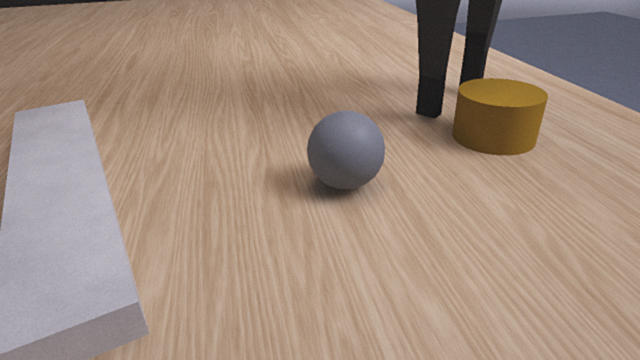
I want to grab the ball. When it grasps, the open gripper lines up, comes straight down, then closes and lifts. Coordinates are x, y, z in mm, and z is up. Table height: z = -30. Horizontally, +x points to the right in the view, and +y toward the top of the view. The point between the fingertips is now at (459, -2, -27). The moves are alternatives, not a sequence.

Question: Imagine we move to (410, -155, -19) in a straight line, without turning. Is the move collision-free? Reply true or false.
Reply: false

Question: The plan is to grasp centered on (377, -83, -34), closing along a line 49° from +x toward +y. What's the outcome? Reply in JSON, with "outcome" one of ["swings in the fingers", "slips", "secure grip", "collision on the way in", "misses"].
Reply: {"outcome": "collision on the way in"}

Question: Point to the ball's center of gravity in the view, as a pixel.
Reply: (345, 150)

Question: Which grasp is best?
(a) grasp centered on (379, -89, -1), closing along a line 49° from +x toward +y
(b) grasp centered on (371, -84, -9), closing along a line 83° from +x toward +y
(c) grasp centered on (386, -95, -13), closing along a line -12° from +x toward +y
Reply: (c)

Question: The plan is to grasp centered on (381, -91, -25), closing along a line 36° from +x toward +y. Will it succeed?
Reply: Yes

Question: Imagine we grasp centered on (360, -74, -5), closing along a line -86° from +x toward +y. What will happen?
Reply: The fingers miss it, and close on air.
